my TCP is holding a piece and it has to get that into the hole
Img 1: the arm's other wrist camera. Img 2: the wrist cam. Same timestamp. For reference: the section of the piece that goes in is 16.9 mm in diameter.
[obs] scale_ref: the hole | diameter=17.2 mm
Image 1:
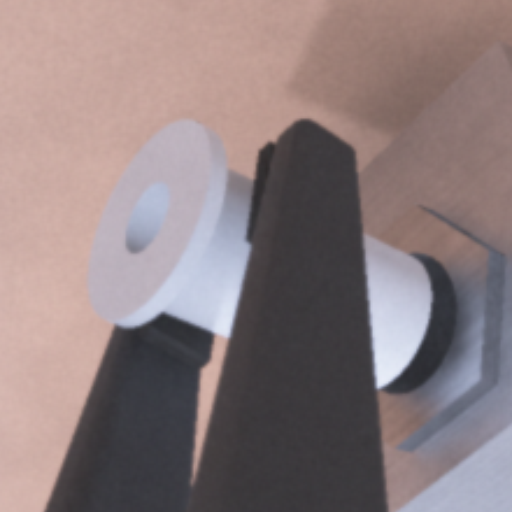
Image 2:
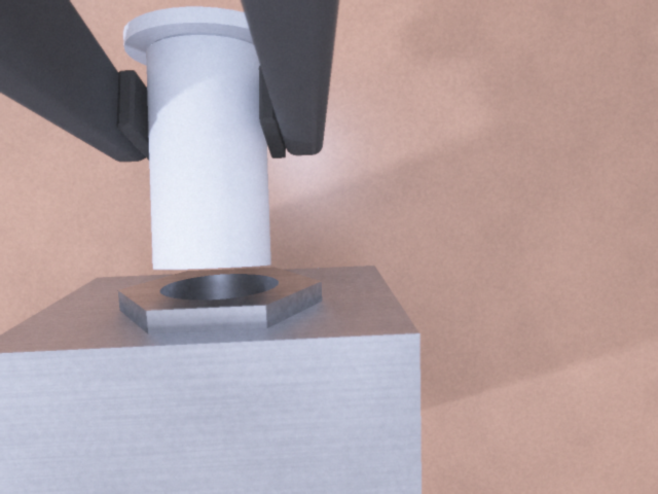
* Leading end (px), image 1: [382, 321]
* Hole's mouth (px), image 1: [404, 322]
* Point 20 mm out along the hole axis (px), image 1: [276, 287]
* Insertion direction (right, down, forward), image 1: [0.71, 0.28, 0.64]
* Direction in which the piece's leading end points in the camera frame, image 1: [0.74, 0.40, 0.54]
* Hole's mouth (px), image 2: [220, 285]
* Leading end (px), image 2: [213, 266]
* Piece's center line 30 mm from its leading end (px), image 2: [206, 62]
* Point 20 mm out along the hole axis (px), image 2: [211, 147]
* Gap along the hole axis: 2.9 mm
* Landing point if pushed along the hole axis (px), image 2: [214, 285]
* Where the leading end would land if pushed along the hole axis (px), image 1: [399, 326]
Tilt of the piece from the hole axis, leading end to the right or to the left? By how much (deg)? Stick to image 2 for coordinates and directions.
Left, 2°
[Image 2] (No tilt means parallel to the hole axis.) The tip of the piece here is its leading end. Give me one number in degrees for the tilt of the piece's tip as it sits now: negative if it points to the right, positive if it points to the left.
+2°
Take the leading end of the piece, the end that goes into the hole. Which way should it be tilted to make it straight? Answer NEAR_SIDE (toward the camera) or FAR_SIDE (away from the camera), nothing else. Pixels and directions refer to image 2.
FAR_SIDE
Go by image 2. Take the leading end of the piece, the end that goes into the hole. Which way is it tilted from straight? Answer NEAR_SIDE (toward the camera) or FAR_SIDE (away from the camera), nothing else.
NEAR_SIDE
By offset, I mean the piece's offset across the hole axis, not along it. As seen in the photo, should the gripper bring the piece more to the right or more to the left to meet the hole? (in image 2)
It should bring it more to the right.
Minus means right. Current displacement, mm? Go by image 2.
0.8 mm
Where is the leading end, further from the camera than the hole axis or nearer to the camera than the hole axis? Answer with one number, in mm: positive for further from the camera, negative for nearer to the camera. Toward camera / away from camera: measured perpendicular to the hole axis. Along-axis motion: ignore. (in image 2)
0.2
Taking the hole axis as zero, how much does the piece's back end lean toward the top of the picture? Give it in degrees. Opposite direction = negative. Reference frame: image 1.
7
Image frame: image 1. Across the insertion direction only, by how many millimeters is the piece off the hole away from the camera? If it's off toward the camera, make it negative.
+0.6 mm
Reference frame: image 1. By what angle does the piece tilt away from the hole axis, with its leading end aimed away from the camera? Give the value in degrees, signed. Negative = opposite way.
-6
